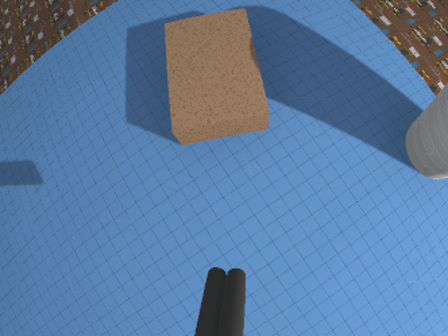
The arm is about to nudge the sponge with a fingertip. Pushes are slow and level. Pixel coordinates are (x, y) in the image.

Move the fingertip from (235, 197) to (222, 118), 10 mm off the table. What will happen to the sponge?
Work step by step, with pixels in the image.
In the image, it goes mostly up.
The center of mass is at (213, 71).
The push's line passes through the center of mass.
Pushing up, through the center of mass, slides it with almost no turn.
Answer: It slides along with almost no turn.
